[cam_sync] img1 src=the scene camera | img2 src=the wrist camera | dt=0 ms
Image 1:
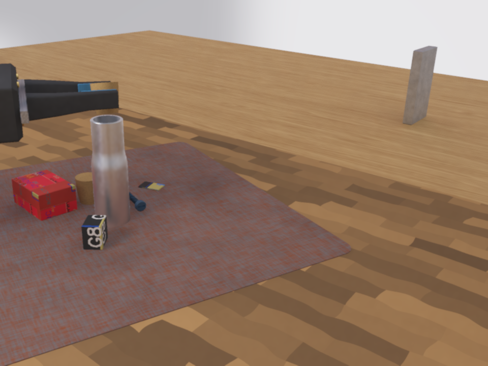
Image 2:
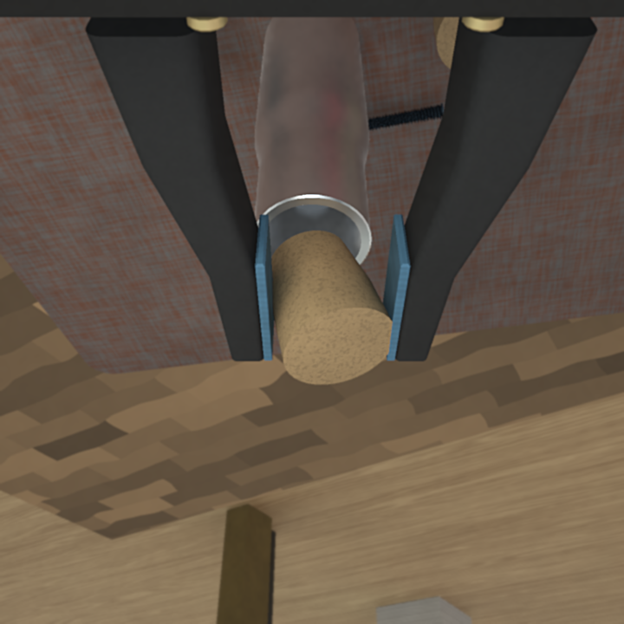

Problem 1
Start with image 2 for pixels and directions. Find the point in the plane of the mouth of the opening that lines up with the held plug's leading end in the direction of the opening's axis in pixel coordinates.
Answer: (308, 246)
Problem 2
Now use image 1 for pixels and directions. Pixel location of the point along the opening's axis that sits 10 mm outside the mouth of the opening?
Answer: (106, 108)
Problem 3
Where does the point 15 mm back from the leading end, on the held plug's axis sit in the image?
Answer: (105, 97)
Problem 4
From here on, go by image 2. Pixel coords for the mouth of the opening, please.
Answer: (311, 243)
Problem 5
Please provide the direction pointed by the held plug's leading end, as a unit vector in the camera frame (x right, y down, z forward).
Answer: [-0.25, -0.72, 0.65]
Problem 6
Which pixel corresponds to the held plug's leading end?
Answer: (308, 261)
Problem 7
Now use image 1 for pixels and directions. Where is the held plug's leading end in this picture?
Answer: (107, 113)
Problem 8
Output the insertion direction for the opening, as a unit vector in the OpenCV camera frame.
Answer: [-0.03, 0.92, 0.39]
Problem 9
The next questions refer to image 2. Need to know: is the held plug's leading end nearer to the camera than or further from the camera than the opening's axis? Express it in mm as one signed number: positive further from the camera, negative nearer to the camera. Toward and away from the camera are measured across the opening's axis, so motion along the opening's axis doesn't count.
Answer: 1.0
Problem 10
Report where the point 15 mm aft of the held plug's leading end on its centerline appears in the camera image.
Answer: (324, 304)
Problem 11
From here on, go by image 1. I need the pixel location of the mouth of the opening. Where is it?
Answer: (106, 119)
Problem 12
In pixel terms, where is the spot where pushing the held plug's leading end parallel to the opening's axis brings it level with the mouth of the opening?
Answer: (107, 119)
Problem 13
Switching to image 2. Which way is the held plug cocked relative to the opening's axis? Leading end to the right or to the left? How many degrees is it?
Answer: 14° left
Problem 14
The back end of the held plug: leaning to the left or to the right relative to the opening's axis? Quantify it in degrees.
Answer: 14° right
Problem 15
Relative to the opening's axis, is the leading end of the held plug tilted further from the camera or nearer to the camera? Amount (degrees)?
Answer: 1° further
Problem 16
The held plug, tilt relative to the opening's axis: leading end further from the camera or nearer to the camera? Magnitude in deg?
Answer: 1° further
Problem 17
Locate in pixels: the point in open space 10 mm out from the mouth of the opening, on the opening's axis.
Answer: (311, 271)
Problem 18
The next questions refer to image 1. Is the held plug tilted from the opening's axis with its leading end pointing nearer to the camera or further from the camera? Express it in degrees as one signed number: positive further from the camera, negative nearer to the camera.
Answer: -14
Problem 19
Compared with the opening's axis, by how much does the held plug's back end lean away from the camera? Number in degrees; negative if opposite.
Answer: 14
